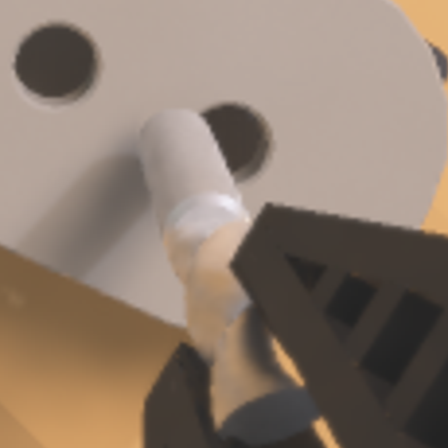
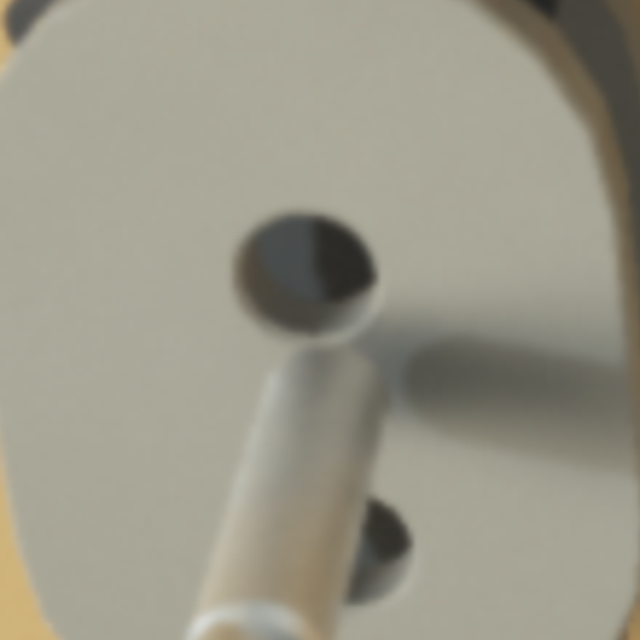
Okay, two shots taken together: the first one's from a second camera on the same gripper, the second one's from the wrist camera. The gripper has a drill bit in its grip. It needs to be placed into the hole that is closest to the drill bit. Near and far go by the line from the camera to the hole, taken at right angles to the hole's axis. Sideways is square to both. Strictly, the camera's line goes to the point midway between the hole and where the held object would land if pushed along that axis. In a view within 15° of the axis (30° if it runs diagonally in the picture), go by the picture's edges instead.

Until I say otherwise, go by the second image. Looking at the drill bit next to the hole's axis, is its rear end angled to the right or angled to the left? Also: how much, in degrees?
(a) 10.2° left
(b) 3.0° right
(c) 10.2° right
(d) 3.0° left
b
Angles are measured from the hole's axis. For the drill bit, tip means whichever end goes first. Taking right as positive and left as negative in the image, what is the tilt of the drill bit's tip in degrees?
-3.0°
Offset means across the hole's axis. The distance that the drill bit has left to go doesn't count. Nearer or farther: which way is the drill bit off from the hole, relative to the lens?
Farther
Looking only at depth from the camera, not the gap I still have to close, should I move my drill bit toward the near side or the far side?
Toward the near side.
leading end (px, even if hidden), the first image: (174, 143)
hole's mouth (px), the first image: (227, 146)
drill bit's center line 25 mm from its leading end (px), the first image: (203, 221)
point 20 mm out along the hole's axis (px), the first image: (262, 195)
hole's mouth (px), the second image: (308, 279)
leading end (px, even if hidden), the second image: (329, 394)
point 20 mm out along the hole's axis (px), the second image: (236, 443)
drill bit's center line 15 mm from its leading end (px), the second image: (293, 524)
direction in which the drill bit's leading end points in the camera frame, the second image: [-0.07, -0.37, 0.93]
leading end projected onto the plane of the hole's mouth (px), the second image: (341, 362)
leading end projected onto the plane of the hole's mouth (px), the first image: (169, 134)
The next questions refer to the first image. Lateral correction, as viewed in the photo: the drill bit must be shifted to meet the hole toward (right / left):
Right
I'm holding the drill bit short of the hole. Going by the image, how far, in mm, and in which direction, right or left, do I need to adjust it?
5 mm, right
